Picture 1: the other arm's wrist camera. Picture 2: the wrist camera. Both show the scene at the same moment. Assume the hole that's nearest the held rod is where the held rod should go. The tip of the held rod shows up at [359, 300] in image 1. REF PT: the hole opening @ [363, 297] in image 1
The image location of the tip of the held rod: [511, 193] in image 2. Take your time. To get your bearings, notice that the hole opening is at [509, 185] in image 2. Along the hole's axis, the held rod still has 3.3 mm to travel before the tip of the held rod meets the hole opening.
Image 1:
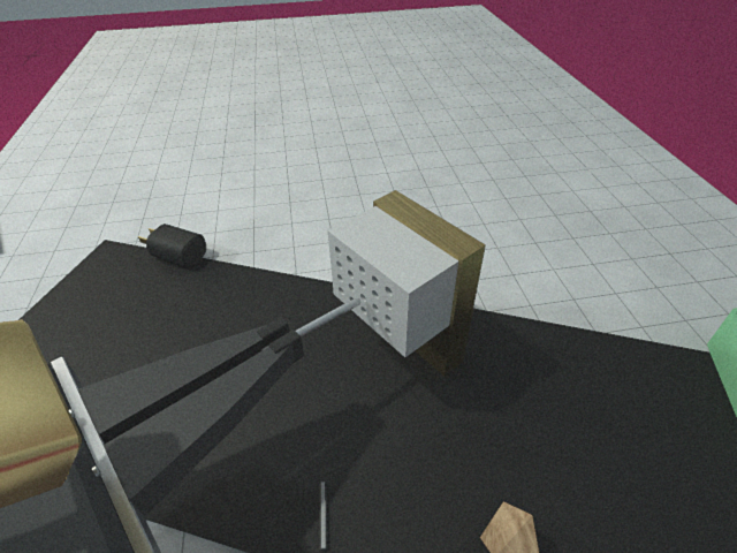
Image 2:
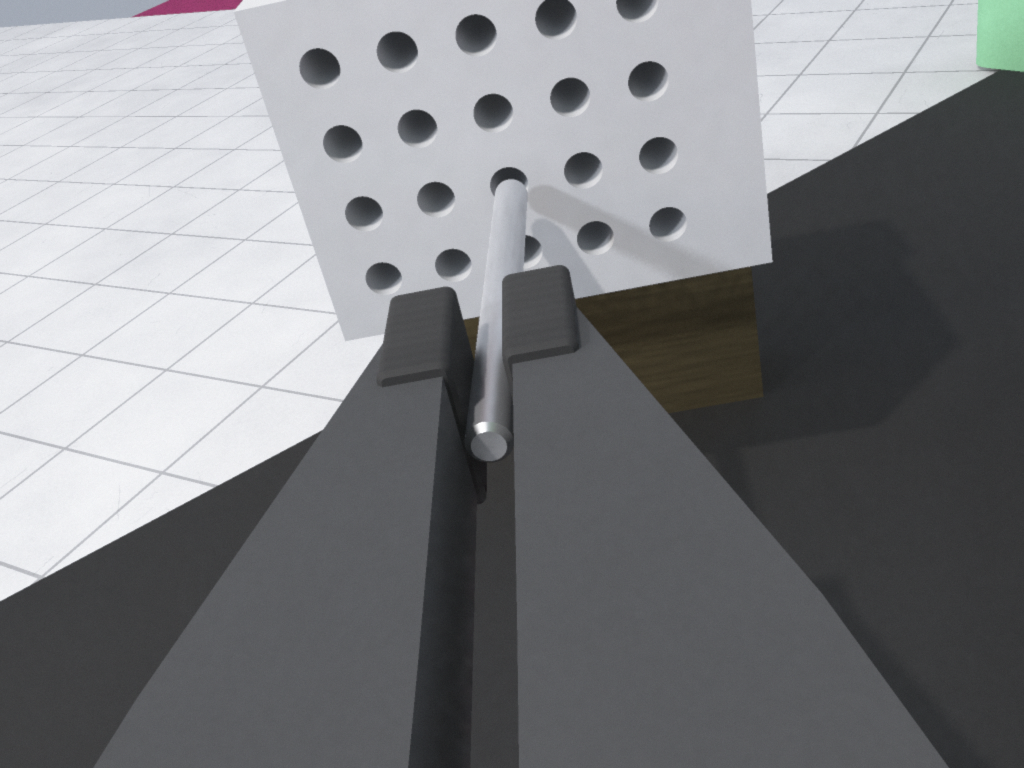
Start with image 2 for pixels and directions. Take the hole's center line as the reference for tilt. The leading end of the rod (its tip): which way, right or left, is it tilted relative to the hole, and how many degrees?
Right, 2°
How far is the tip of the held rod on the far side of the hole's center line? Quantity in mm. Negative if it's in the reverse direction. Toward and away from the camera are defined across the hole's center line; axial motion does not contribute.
0
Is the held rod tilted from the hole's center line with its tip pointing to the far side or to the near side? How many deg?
1 degree to the far side
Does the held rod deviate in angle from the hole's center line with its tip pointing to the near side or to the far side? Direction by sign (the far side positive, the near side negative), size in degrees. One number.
1
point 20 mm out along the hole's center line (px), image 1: [336, 314]
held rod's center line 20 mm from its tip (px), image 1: [330, 316]
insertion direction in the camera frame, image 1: [0.76, -0.45, 0.46]
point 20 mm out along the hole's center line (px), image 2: [510, 244]
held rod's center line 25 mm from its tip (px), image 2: [504, 269]
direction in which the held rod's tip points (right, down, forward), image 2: [0.03, -0.53, 0.85]
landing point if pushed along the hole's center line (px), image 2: [511, 184]
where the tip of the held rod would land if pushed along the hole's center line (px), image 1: [363, 297]
